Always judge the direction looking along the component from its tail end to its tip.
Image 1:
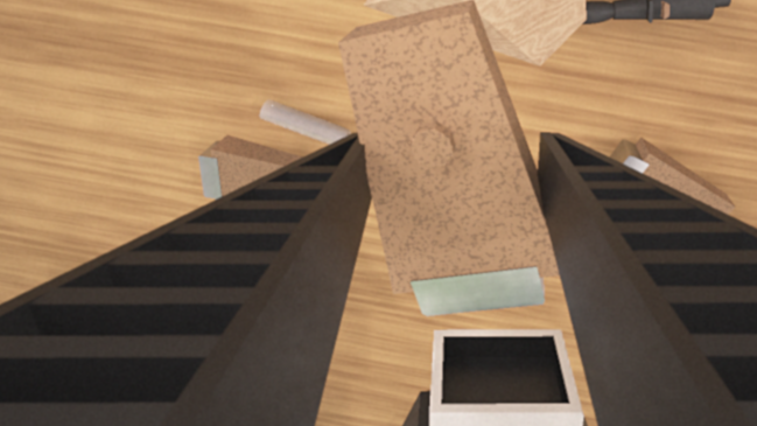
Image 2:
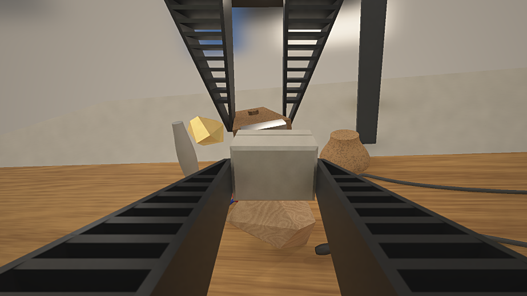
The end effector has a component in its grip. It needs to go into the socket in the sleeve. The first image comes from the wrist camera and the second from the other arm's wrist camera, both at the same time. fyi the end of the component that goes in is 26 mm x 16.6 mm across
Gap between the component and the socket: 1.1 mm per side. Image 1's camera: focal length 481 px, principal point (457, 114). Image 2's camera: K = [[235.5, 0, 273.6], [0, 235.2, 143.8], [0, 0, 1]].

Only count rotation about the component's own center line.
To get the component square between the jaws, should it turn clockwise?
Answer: No

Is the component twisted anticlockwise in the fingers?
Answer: No

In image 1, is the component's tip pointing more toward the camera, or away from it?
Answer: Away
